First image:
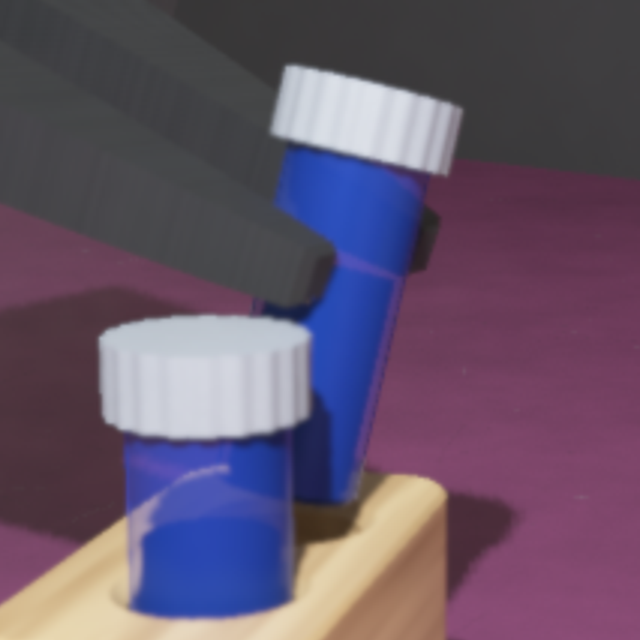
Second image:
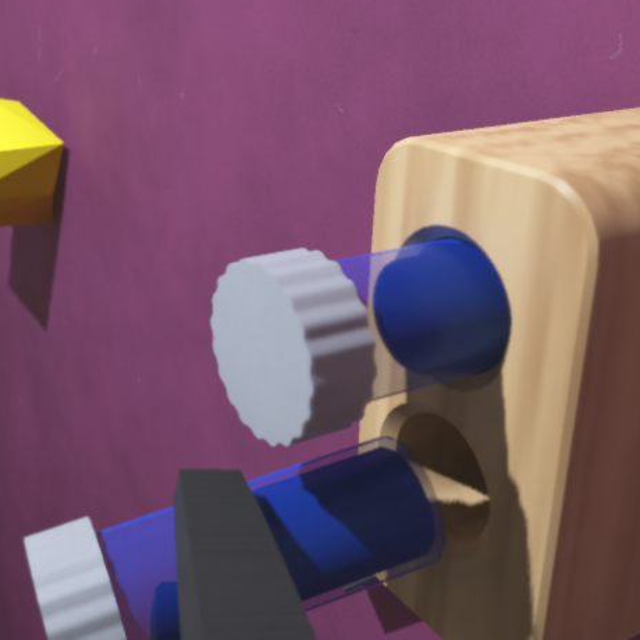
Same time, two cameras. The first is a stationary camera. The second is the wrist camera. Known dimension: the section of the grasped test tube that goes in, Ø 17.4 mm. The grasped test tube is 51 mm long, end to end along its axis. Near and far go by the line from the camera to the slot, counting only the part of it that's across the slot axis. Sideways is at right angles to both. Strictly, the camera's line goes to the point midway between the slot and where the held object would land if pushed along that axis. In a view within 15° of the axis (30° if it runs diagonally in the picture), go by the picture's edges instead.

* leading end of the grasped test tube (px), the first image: (284, 490)
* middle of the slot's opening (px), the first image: (287, 519)
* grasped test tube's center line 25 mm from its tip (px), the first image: (329, 293)
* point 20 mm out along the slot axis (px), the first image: (285, 361)
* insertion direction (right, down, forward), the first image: [-0.04, 0.98, 0.22]
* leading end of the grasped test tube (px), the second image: (412, 496)
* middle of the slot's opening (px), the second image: (429, 480)
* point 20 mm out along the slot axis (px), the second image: (308, 521)
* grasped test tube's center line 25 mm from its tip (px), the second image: (240, 557)
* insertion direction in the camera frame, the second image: [0.90, -0.14, 0.41]
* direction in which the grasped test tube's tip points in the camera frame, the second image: [0.95, -0.26, 0.20]
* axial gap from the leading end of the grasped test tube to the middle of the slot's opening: 3.5 mm
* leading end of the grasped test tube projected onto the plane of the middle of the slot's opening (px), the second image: (432, 489)
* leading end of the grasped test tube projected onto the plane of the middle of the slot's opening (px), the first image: (285, 516)

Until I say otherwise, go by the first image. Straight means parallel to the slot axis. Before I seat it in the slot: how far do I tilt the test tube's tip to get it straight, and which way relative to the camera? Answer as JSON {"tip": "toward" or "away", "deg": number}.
{"tip": "away", "deg": 6.5}

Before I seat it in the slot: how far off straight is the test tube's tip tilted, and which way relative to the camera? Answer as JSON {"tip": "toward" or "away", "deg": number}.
{"tip": "toward", "deg": 6.5}

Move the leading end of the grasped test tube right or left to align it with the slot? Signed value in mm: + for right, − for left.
0.3

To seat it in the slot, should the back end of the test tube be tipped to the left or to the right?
left

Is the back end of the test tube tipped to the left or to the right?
right

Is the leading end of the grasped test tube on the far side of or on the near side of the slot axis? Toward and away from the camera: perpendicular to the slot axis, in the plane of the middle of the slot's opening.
far side

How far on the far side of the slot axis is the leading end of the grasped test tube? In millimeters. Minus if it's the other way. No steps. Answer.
1.2
